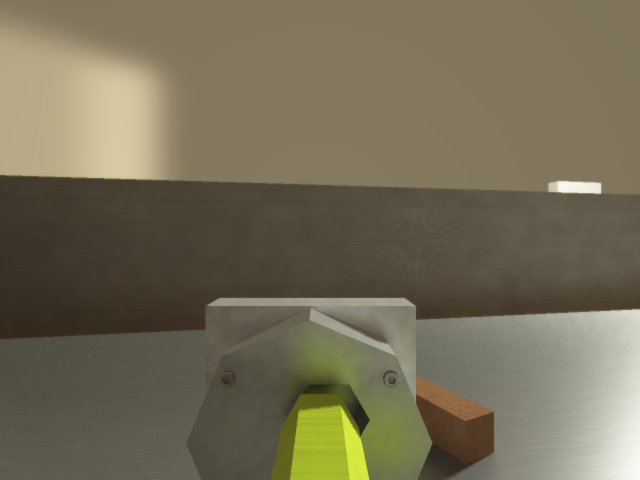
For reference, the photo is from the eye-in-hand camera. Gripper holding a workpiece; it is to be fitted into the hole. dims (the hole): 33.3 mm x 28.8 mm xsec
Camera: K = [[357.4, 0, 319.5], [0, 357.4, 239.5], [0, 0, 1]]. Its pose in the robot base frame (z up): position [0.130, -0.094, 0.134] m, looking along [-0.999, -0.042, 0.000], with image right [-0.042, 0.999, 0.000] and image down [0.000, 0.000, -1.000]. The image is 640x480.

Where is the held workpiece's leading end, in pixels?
[320, 427]

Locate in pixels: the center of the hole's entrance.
[329, 420]

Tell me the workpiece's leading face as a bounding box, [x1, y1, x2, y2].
[283, 394, 356, 460]

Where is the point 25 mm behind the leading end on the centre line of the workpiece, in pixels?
[320, 468]

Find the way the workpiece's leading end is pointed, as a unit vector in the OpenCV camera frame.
[0.00, 0.00, 1.00]

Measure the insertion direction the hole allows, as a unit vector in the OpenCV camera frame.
[0.00, 0.00, 1.00]

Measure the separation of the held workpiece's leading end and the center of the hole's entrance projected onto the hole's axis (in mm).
5.8 mm

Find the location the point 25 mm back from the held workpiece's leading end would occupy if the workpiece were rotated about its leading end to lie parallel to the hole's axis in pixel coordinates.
[320, 468]

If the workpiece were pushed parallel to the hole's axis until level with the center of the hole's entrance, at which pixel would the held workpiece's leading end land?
[320, 419]

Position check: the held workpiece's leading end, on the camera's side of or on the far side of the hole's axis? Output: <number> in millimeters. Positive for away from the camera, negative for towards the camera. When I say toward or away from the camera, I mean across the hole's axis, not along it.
-0.1

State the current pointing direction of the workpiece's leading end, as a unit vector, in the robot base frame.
[-1.00, -0.04, 0.00]

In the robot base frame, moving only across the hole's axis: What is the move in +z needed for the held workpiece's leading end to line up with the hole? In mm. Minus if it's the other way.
0.0

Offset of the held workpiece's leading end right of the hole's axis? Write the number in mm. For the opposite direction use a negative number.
-3.7

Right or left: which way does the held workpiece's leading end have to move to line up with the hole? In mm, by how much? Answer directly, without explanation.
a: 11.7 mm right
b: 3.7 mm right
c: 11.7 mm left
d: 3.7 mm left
b

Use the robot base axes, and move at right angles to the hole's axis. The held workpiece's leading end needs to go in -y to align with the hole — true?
No

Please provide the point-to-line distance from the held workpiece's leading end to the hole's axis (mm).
3.7 mm
